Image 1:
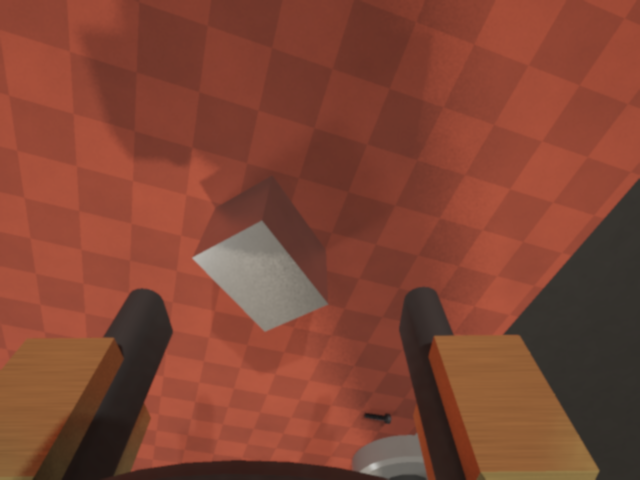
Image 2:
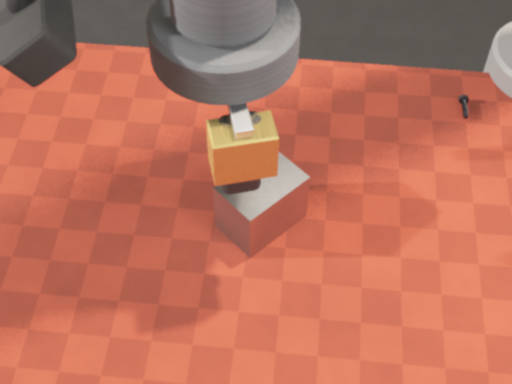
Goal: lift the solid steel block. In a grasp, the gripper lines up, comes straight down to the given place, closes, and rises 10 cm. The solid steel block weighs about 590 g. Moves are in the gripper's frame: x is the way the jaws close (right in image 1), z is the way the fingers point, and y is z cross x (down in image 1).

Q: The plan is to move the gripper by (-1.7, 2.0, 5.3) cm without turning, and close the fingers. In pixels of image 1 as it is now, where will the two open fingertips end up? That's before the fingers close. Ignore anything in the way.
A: (180, 262) and (338, 262)

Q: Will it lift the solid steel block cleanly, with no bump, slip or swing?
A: Yes.
